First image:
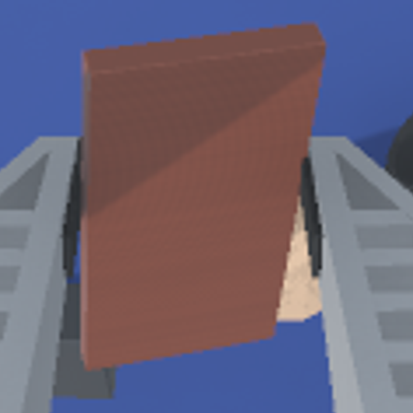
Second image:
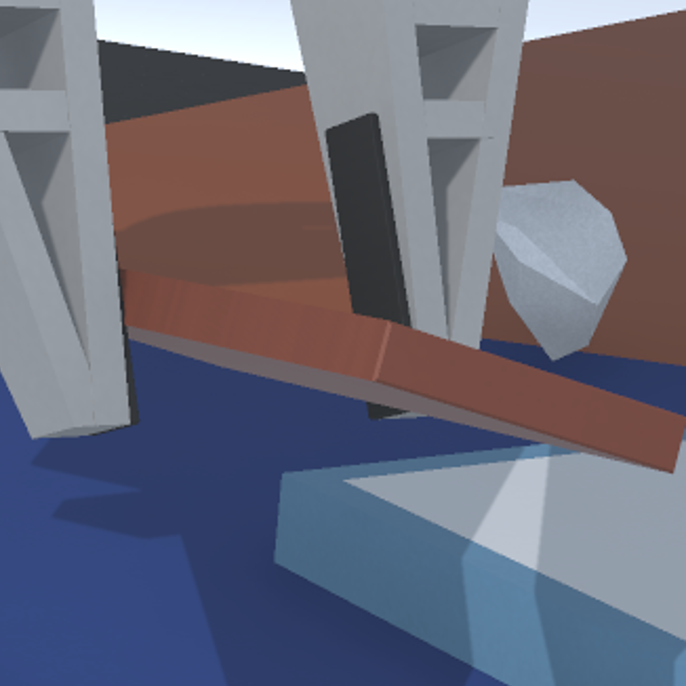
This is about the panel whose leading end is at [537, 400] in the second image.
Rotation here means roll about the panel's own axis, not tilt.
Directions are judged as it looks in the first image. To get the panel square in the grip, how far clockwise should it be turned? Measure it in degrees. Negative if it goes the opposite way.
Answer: 15
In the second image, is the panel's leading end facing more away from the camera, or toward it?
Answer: toward
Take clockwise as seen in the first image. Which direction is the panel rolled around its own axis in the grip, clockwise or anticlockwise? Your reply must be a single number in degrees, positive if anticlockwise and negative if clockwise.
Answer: 15
